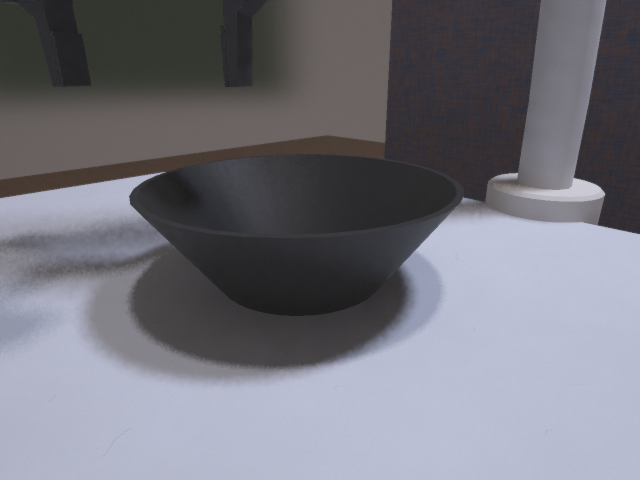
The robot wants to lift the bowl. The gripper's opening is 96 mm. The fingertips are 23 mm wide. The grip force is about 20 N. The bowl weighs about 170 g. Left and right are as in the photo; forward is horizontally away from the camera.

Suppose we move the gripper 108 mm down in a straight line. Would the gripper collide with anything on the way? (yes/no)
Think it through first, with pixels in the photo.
Path of the gripper's tip: [152, 86] to [176, 259]
Height above the table: 103 mm to -5 mm
After 91 mm, a finger hits the bowl at [250, 234].
Answer: yes
